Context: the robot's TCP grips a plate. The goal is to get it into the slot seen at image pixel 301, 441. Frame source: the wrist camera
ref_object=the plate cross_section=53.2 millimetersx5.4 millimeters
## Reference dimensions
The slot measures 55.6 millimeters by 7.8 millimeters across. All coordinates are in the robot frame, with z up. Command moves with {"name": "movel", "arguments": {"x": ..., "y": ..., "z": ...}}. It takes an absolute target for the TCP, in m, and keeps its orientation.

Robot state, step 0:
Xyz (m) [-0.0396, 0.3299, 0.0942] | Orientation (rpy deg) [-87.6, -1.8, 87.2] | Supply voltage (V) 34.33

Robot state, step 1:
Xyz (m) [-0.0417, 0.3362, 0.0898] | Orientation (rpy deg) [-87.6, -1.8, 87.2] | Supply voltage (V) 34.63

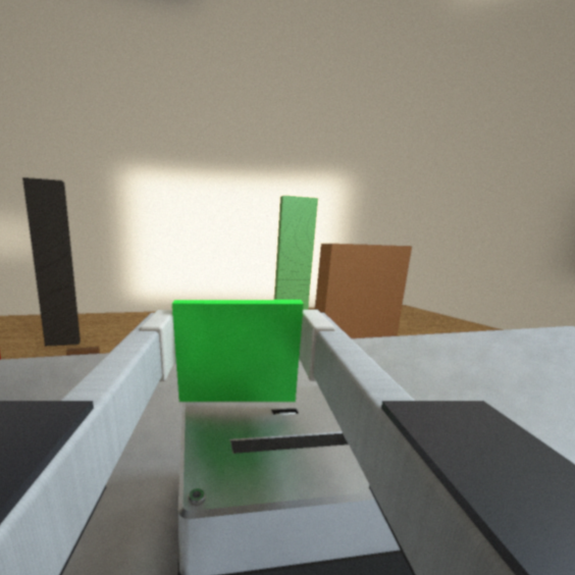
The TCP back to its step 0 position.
{"name": "movel", "arguments": {"x": -0.0396, "y": 0.3299, "z": 0.0942}}
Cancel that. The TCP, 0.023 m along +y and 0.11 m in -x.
{"name": "movel", "arguments": {"x": -0.1517, "y": 0.3592, "z": 0.0898}}
